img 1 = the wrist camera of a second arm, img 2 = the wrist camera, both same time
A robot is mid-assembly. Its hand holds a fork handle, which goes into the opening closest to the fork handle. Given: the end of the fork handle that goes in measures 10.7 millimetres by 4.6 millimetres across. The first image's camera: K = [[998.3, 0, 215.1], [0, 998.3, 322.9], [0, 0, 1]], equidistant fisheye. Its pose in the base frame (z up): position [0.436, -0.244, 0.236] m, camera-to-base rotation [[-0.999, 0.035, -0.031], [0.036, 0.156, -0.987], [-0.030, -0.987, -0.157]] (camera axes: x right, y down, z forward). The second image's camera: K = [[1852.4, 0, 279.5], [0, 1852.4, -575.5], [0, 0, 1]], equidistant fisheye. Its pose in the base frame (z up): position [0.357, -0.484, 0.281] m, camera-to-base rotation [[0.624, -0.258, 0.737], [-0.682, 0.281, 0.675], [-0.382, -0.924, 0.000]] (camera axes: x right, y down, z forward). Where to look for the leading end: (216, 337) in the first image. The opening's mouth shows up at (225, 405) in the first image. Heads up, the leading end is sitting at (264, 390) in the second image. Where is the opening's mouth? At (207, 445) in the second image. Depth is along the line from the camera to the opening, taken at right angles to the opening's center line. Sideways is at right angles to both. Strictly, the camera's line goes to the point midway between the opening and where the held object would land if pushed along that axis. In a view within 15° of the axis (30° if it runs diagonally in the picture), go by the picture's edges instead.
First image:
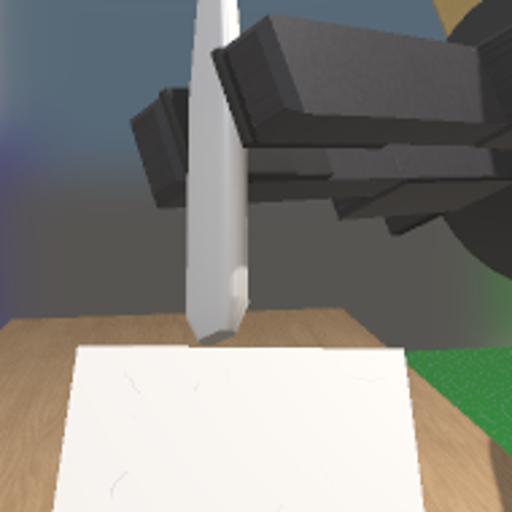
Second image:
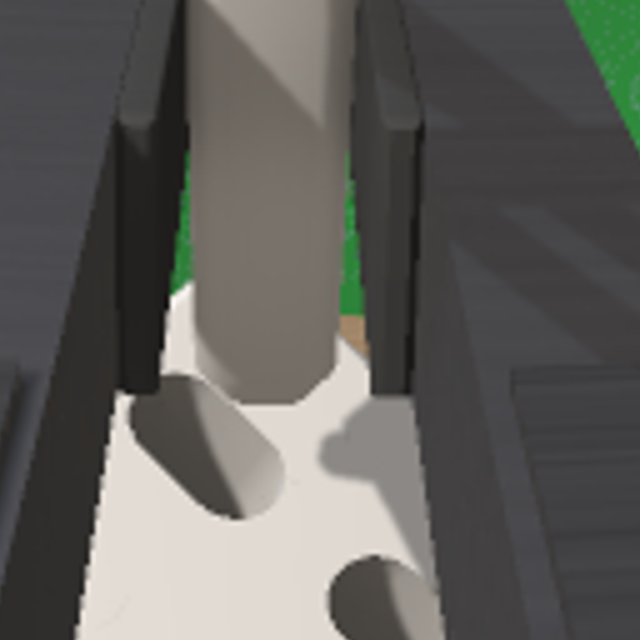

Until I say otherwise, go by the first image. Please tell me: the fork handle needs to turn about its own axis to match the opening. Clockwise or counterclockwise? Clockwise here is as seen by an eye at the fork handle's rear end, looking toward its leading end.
Clockwise
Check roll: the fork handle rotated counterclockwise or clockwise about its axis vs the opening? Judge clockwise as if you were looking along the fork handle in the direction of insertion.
Counterclockwise
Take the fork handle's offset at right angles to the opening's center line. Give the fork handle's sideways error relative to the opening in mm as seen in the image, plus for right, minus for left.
-1.3 mm
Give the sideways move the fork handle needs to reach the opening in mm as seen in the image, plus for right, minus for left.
+1.3 mm
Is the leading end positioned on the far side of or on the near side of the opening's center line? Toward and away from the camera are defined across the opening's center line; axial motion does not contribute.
Far side
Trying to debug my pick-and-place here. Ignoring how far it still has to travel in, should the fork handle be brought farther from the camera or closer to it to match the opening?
Closer
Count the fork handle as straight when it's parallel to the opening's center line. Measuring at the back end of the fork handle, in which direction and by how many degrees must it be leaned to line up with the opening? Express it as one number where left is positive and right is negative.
-2°
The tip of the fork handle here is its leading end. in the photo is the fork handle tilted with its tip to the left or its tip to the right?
right
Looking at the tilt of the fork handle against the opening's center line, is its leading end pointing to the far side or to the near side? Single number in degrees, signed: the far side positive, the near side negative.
20
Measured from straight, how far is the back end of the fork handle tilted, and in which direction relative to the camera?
20°, toward the camera
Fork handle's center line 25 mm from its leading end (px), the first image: (216, 178)
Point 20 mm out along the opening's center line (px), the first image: (227, 292)
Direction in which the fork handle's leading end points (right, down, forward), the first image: [0.00, 0.92, -0.40]
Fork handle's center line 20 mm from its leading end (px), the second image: (267, 222)
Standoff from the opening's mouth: 12.4 mm
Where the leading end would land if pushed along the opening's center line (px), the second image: (226, 443)
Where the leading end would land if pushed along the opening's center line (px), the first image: (214, 410)
